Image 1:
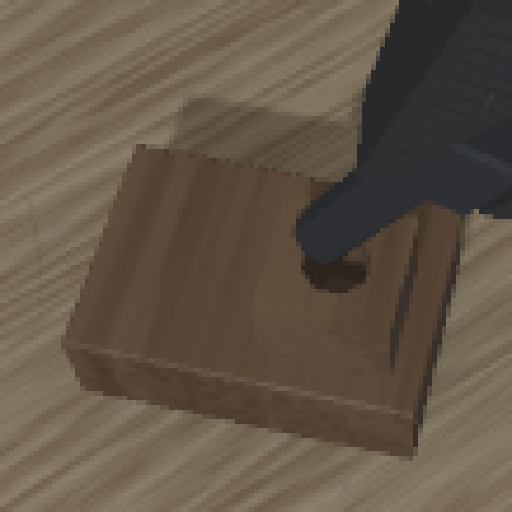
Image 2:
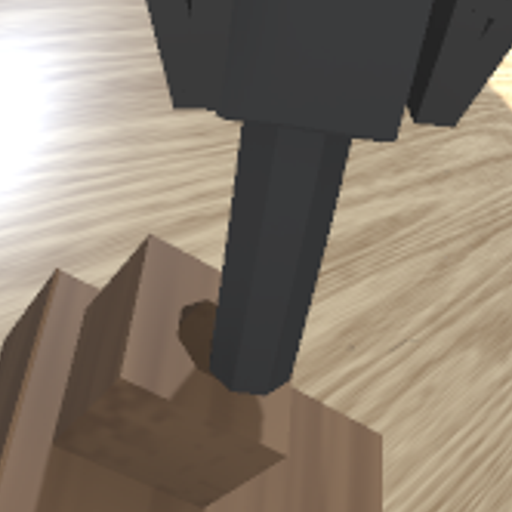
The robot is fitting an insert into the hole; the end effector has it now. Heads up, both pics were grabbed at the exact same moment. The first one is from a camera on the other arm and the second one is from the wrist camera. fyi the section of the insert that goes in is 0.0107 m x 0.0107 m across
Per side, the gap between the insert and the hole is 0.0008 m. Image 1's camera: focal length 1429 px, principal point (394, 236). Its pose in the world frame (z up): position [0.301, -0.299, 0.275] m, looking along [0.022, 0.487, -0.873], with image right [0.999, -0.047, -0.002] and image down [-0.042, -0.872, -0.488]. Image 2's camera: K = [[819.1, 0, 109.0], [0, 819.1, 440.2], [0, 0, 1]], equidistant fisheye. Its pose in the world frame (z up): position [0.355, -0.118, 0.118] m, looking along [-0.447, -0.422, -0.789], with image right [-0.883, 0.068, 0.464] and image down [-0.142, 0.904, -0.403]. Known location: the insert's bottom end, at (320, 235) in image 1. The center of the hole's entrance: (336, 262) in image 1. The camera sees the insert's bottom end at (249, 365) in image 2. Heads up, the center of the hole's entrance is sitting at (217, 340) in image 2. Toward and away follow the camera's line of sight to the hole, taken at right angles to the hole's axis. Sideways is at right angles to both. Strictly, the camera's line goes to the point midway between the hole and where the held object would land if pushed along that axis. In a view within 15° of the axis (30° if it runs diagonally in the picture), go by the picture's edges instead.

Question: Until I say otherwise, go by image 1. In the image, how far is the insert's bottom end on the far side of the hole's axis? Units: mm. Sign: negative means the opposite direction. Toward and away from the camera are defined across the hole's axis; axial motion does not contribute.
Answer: 4.6

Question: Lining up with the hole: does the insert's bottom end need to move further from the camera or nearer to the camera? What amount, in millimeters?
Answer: Nearer, 4.6 mm

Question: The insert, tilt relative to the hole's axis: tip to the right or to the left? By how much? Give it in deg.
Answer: Left, 26°

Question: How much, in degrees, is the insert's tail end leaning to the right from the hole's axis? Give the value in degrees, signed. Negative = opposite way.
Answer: 26

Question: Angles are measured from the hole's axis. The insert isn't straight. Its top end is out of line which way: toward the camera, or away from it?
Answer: toward

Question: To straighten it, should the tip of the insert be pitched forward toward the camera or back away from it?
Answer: The tip should be pitched forward toward the camera.
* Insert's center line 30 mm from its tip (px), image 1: (394, 180)
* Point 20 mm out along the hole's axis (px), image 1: (332, 208)
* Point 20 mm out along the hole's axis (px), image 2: (311, 259)
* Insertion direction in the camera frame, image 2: [-0.46, 0.40, 0.79]
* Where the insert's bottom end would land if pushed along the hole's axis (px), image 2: (239, 373)
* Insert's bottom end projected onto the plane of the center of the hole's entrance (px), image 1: (320, 242)
